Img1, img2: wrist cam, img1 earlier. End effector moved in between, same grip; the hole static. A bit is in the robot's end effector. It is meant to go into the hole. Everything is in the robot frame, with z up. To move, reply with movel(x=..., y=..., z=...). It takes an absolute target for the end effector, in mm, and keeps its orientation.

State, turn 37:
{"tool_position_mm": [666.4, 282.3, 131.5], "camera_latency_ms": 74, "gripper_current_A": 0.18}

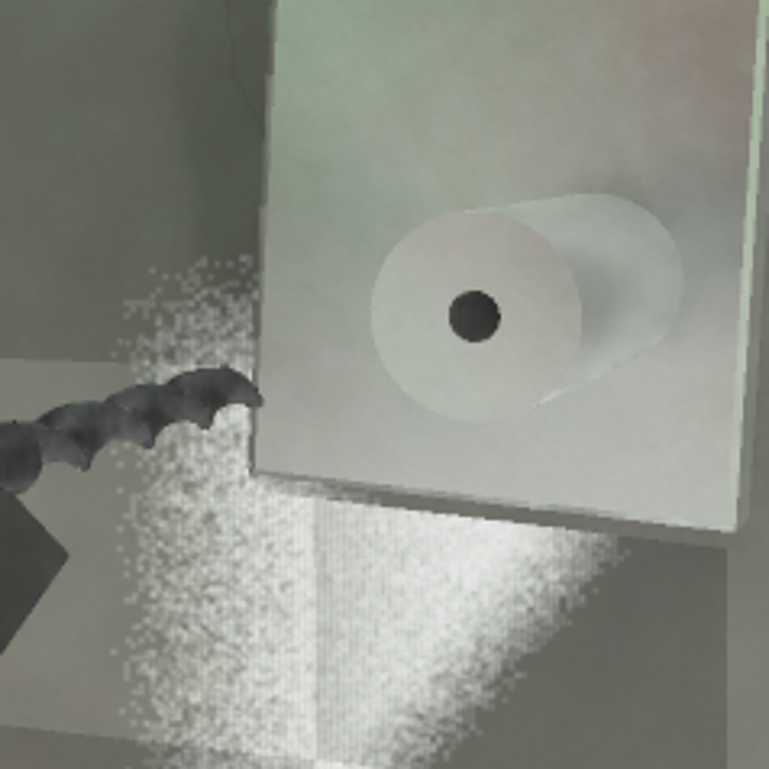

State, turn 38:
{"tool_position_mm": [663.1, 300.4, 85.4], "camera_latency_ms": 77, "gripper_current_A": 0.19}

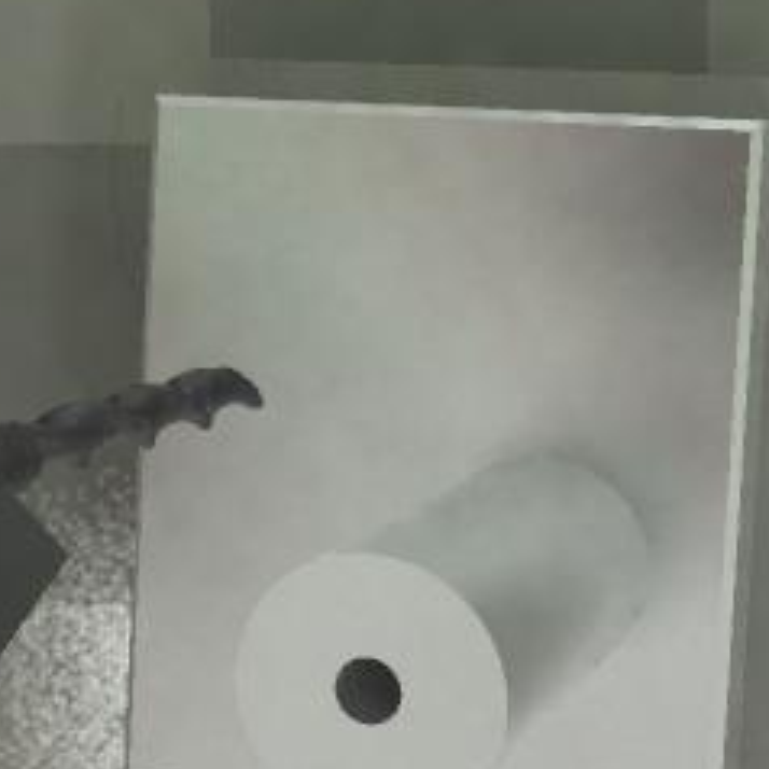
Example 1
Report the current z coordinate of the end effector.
85.4 mm
